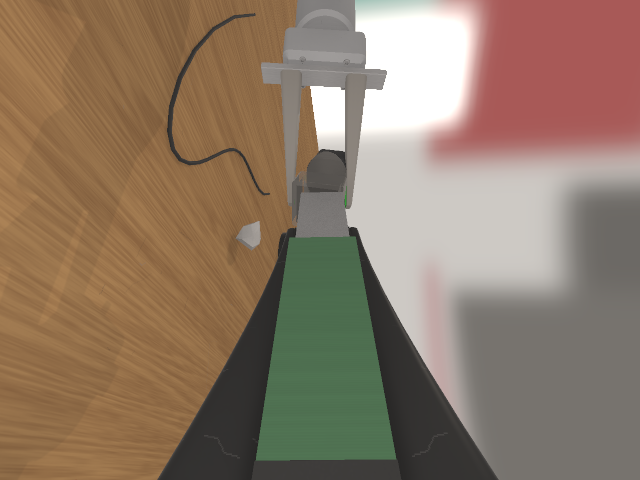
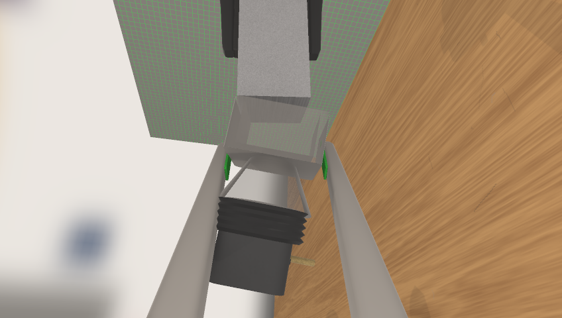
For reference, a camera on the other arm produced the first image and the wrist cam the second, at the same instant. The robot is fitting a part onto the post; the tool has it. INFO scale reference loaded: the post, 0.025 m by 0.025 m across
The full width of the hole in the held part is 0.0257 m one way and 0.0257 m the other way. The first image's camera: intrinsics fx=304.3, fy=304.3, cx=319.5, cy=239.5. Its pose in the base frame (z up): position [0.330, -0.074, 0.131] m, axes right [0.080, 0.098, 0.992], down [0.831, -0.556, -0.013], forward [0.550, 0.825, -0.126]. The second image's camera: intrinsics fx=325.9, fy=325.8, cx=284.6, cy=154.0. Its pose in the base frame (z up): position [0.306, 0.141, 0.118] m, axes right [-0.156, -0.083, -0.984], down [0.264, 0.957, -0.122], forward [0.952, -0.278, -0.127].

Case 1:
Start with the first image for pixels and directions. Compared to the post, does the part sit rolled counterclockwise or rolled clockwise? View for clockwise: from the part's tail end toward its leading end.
counterclockwise
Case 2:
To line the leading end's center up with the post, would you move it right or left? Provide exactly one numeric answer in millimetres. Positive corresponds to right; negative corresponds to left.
+3.6
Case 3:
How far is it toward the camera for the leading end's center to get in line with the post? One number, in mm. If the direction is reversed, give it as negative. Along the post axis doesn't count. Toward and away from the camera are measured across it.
-0.7
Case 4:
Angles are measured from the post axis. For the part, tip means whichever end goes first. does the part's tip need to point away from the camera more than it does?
yes
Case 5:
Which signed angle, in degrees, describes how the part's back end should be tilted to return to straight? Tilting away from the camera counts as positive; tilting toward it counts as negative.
-2°
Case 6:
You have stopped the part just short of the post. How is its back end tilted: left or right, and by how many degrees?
Right, 11°
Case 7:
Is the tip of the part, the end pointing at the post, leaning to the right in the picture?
No
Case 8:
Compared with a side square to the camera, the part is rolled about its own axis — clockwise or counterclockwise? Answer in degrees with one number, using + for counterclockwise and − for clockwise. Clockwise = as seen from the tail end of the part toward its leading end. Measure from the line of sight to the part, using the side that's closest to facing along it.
-21
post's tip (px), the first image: (322, 210)
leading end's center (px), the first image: (316, 207)
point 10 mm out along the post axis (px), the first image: (321, 203)
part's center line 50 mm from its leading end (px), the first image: (329, 179)
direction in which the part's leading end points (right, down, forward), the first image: [-0.19, 0.51, -0.84]
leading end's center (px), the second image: (282, 119)
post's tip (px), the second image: (272, 110)
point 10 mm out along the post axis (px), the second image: (272, 136)
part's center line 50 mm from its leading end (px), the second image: (254, 258)
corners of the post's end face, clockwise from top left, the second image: (236, 95), (310, 97), (300, 123), (239, 122)
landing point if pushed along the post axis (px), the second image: (282, 110)
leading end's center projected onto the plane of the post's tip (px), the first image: (316, 209)
